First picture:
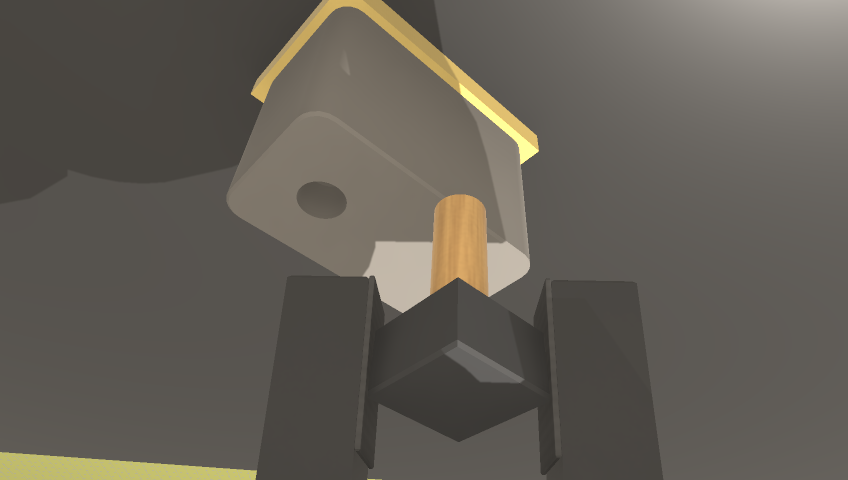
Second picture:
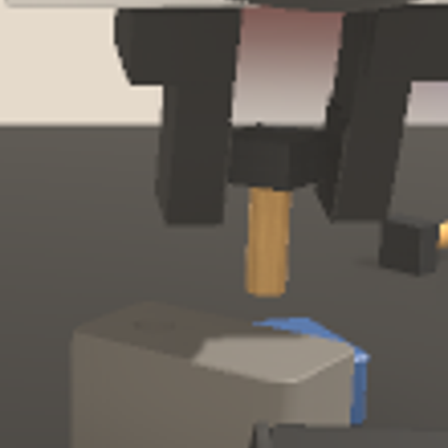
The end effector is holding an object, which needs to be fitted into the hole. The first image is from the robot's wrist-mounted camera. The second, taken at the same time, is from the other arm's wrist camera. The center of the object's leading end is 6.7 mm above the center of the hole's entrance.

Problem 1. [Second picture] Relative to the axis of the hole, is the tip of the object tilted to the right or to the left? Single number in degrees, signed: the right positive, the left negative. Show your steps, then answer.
Tip at (265, 290)
30 mm back along its center line: (272, 158)
If it were straight, that would be at (272, 158)
The difference has a component of 0.0 px to the right
At about 4.62 px/mm, that's 0.0 / 4.62 = 0.0 mm
Its tail end leans asin(0.0 / 30) = 0° that way
Final answer: 0
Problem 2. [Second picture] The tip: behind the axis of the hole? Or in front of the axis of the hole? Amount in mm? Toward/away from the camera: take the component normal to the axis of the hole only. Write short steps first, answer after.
The second picture: tip at (265, 290), hole at (154, 325)
The first picture: tip at (460, 213), hole at (321, 200)
Let g be the gap along the axis, d the offset away from the second picture's camera, and s the offset to the right in the second picture
s ≈ 24.4 mm
In the second picture it looks 8.8 mm out along the axis: 0.95 g + 0.3 d - 0.01 s = 8.8
In the first picture it looks -3.5 mm out along the axis: 0.69 g - 0.72 d - 0.07 s = -3.5
Solving: g = 6.7 mm, d = 8.9 mm
Final answer: Behind, 8.9 mm
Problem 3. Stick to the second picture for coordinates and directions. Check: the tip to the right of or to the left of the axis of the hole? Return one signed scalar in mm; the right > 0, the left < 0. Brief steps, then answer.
Tip at (265, 290), hole at (154, 325)
Gap along the axis ≈ 6.7 mm
Pushed straight in, it lands at (263, 318)
Its miss has a component of 109.4 px to the right
Scale that way ≈ 4.49 px/mm
Offset = 109.4 / 4.49 = 24.4 mm
Final answer: 24.4
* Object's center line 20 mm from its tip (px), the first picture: (459, 304)
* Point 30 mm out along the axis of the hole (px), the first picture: (289, 332)
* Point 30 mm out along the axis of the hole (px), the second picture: (158, 194)
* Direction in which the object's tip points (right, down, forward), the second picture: [0.00, 0.95, 0.30]
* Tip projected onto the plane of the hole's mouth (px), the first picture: (460, 188)
